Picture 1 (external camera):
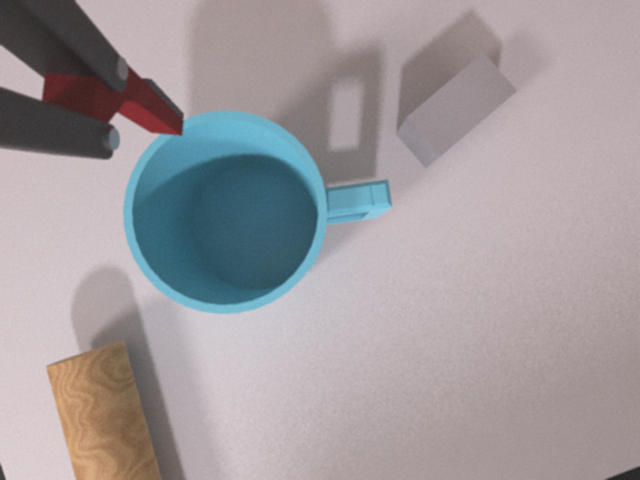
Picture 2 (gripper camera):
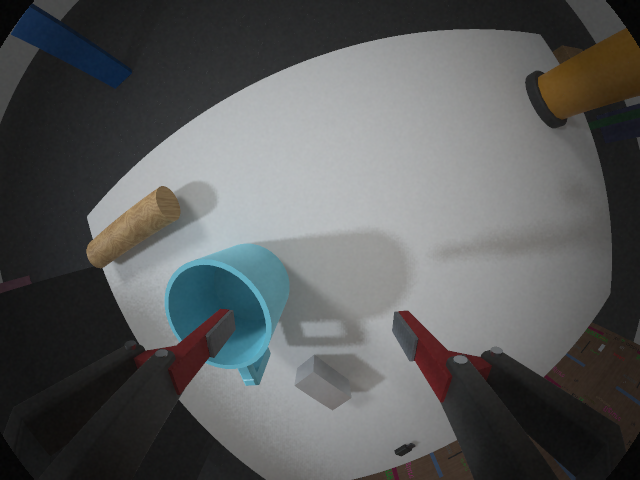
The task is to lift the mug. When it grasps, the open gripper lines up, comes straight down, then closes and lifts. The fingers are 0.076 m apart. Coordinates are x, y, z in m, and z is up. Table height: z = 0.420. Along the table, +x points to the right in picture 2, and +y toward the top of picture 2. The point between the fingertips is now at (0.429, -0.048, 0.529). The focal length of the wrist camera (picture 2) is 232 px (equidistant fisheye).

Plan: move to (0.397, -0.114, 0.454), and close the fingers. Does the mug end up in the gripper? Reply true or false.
true
